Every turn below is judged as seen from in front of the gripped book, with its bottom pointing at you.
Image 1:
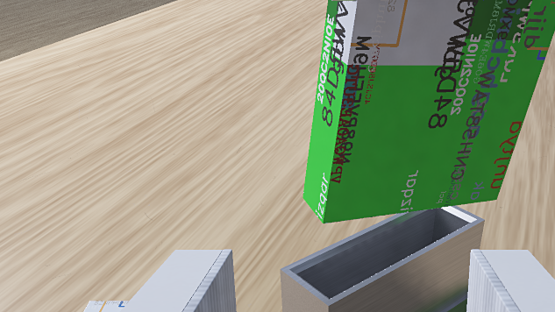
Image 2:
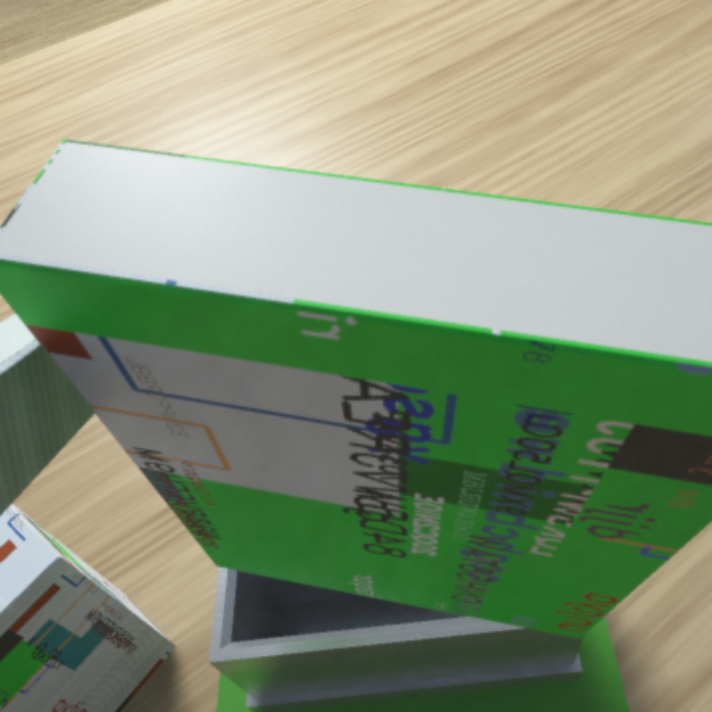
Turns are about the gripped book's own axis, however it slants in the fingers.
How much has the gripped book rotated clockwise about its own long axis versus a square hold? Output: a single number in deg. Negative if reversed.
-10
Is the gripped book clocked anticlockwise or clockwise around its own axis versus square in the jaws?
Anticlockwise
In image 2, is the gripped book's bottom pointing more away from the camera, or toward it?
Away
